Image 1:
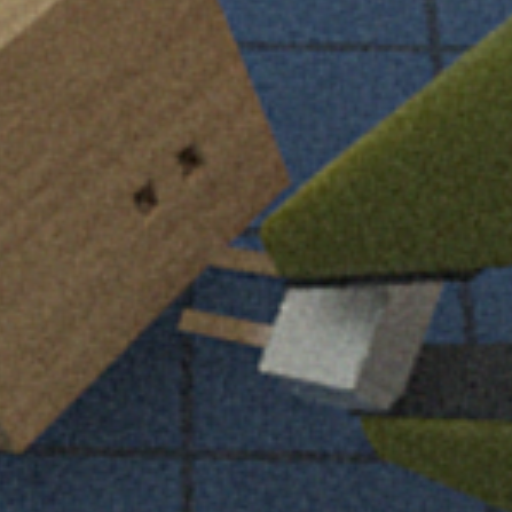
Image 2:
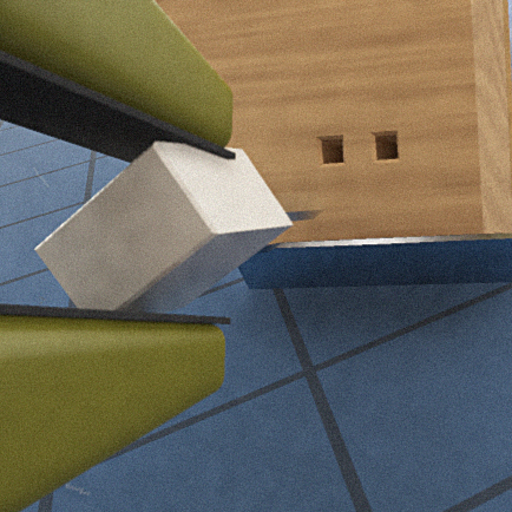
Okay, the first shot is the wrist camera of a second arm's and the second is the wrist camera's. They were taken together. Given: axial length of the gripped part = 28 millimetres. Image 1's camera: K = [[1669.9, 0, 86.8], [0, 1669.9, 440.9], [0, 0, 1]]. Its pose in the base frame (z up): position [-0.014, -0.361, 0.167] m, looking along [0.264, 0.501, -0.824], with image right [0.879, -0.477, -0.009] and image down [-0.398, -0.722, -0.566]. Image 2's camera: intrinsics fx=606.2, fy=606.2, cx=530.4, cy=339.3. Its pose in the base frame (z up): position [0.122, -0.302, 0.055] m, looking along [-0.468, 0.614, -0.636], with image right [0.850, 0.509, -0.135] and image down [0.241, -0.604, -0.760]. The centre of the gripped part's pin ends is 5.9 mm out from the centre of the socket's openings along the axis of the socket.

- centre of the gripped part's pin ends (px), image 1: x=200, y=290
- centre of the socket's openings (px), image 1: x=170, y=181
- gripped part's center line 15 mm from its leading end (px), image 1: x=304, y=309
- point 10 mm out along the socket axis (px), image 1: x=234, y=185
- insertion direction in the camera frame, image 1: [-0.66, -0.16, 0.73]
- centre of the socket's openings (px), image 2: x=357, y=149
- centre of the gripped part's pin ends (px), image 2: x=292, y=223
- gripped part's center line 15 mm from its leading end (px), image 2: x=216, y=231
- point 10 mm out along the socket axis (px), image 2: x=318, y=138
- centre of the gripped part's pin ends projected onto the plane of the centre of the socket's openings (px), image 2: x=316, y=223
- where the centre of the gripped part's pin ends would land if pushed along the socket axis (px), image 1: x=163, y=285

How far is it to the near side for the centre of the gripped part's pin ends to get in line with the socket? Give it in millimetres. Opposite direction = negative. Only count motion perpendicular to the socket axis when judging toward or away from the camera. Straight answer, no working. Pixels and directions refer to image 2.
+5

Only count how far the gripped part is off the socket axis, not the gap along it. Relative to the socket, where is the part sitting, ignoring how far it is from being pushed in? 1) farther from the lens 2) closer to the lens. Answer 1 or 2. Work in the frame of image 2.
1

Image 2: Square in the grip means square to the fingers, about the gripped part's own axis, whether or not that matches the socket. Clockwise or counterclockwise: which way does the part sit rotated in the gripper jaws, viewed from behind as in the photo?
Counterclockwise

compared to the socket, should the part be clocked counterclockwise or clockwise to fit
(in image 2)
clockwise

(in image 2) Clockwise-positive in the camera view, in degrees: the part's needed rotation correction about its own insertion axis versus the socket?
30°

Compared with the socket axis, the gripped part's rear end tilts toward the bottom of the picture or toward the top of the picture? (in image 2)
down

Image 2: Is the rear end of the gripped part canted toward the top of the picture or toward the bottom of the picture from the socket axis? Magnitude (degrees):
4° down

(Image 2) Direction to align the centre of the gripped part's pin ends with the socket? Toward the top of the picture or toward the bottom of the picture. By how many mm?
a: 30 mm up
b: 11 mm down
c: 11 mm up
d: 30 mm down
c

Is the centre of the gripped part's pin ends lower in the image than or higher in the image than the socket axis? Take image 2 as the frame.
lower

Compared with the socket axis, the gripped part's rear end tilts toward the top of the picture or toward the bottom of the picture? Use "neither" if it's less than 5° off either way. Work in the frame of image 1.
neither

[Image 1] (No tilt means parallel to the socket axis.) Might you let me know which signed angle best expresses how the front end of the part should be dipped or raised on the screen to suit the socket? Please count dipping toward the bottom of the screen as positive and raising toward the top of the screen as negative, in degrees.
+2°
